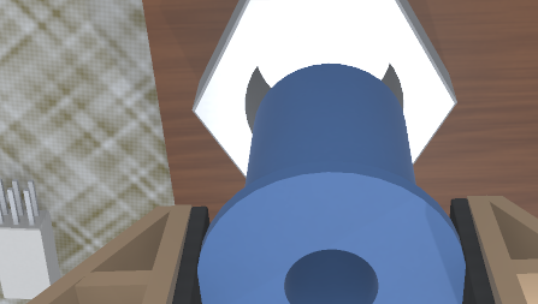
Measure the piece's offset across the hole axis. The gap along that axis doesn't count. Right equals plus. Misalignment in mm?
0.7 mm

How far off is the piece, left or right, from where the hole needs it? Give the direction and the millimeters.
0.7 mm right
